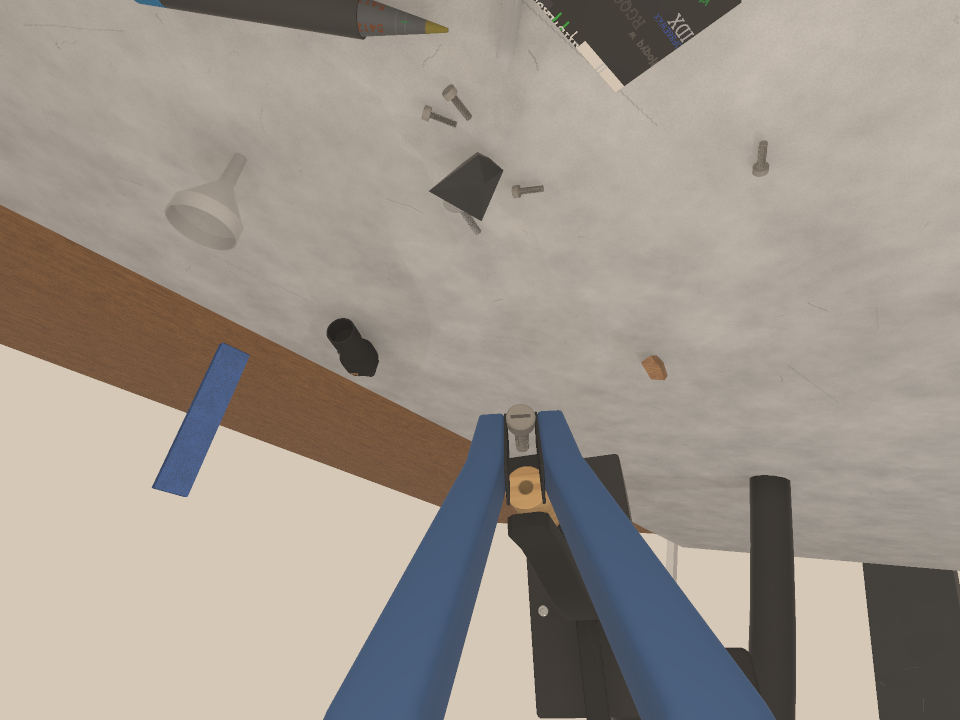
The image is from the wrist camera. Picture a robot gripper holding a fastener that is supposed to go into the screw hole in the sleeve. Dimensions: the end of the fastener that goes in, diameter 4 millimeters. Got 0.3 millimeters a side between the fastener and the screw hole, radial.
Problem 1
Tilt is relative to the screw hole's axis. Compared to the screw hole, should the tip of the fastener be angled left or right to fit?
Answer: Right.

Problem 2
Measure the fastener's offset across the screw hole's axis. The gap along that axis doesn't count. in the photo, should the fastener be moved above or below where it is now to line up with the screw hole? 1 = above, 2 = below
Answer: 2

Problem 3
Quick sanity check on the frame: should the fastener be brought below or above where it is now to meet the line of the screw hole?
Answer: Below

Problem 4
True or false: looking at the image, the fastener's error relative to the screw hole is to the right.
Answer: True
